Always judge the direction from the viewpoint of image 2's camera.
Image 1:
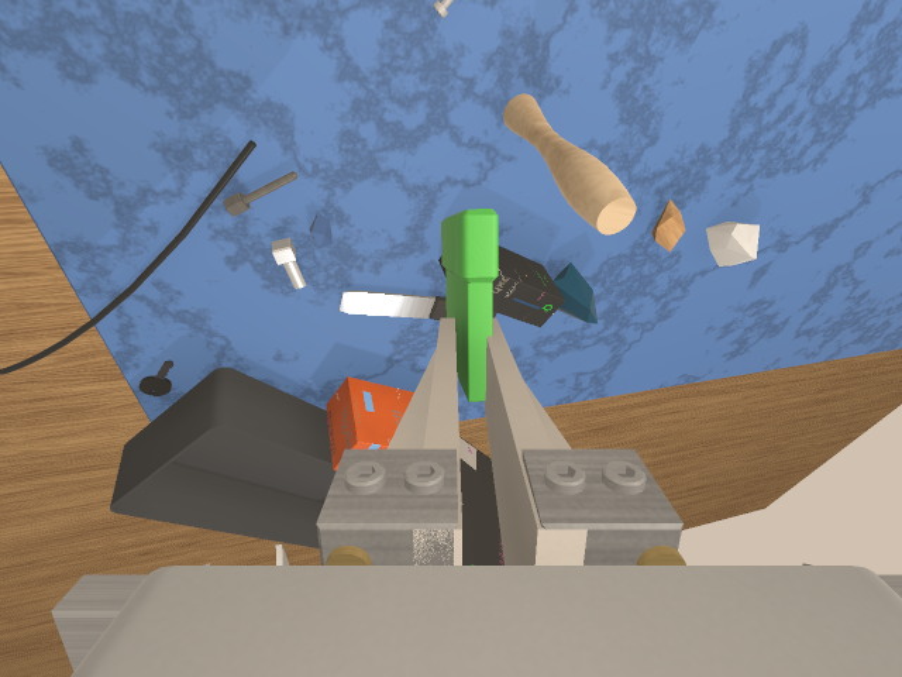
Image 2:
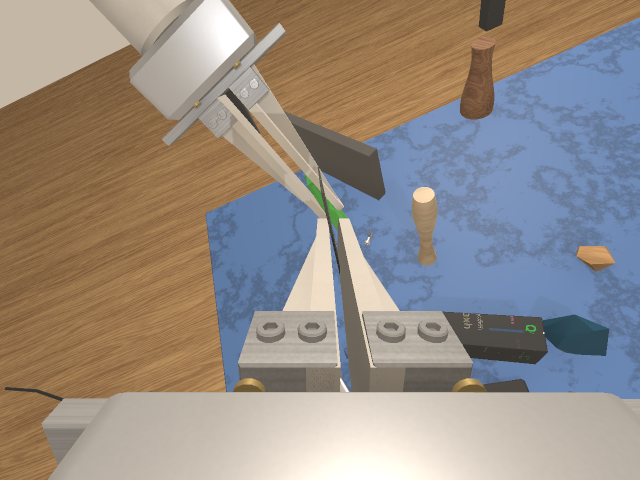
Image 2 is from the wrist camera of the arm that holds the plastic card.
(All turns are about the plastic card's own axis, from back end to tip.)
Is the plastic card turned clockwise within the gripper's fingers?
no
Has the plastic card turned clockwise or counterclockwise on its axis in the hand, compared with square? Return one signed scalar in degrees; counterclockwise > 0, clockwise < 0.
13
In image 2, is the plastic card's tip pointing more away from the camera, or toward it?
away
